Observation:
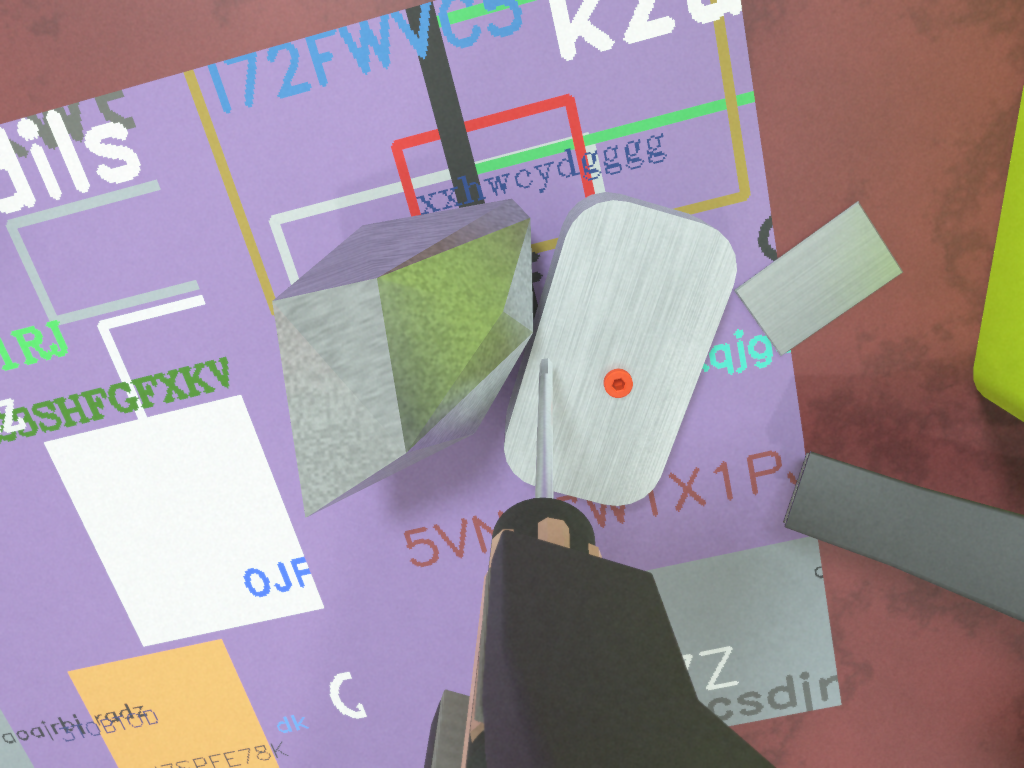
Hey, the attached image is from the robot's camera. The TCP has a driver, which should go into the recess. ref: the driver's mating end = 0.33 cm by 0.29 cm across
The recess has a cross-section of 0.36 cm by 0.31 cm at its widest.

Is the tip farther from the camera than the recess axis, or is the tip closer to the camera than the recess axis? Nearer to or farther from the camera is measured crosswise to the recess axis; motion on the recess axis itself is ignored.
Closer
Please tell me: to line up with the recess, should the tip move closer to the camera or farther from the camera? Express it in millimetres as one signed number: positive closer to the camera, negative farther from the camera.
-12.6
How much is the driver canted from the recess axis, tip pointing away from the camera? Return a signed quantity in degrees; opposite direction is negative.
-4
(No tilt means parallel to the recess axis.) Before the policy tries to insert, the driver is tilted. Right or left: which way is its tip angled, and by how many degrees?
Right, 3 degrees
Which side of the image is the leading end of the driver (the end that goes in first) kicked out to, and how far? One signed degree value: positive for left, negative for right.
-3°
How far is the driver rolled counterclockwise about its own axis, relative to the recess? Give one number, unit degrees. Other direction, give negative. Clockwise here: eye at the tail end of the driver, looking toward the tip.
-3
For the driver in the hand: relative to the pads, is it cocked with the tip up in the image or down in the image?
Up
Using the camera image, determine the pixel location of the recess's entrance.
(618, 385)
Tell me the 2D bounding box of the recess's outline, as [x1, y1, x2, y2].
[612, 379, 625, 391]
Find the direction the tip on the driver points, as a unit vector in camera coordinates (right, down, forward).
[0.04, -0.41, 0.91]
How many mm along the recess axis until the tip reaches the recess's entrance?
7.2 mm
